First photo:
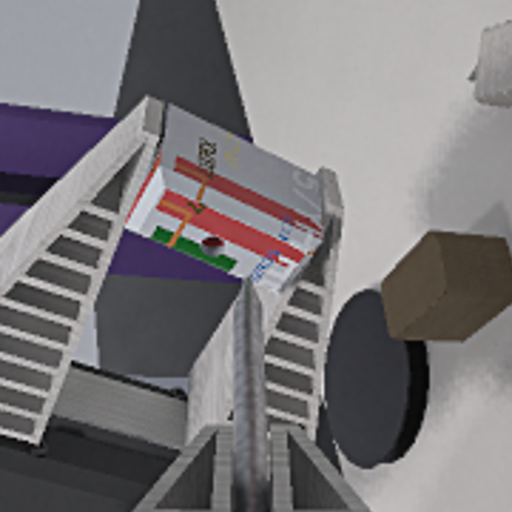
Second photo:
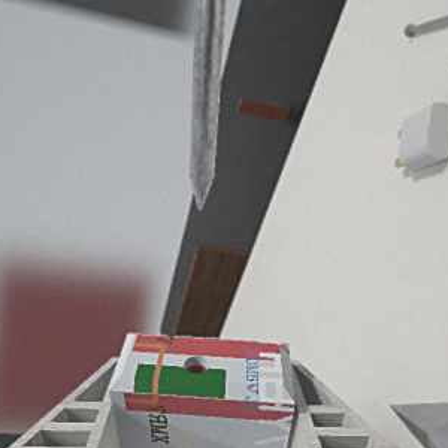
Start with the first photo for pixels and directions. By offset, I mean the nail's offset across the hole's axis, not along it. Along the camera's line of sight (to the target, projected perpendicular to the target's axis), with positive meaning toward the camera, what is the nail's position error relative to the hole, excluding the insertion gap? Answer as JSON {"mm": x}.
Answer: {"mm": 14.4}
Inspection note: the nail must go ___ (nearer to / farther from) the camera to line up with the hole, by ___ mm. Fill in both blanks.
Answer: Farther from, 14.4 mm
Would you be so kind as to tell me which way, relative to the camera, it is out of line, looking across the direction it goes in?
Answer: Toward the camera
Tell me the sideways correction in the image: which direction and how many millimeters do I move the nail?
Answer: Left, 6.3 mm
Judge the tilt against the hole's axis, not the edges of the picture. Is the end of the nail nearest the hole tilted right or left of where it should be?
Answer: left
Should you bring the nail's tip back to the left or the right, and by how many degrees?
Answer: The right, 2°
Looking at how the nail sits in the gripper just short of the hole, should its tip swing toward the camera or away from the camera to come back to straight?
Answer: Its tip should swing 4° away from the camera.
